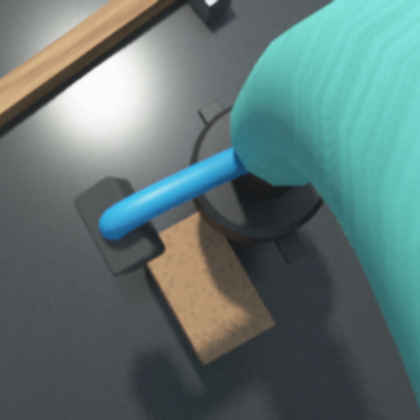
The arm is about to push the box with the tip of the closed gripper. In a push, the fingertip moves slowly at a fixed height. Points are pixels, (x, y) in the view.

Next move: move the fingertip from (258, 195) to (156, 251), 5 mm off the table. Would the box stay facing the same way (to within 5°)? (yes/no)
no
